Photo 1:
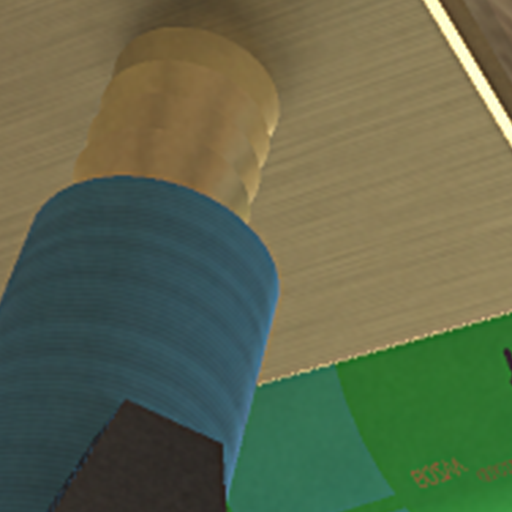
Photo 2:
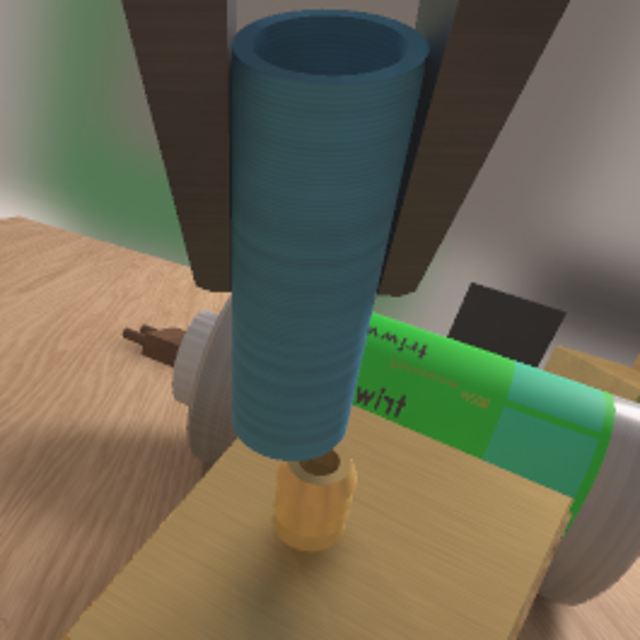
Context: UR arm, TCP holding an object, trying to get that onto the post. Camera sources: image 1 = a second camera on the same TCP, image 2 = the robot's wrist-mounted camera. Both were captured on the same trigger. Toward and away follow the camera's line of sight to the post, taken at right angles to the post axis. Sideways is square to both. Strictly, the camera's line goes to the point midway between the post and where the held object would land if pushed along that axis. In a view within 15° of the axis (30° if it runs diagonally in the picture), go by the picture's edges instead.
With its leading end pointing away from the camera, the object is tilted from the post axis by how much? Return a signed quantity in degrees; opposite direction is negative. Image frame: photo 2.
0
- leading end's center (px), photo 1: (155, 268)
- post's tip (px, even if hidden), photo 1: (150, 230)
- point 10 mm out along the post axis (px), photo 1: (122, 313)
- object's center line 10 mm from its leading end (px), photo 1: (125, 359)
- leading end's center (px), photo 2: (289, 419)
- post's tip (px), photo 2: (319, 460)
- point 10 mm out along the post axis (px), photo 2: (326, 419)
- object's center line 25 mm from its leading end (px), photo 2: (303, 283)
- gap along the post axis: 9.9 mm
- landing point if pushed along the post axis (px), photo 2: (285, 458)
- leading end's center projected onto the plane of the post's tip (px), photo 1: (182, 186)

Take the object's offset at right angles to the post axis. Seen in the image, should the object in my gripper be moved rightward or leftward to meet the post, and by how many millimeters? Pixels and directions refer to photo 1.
Leftward, 1.3 mm

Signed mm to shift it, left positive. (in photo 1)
1.3 mm
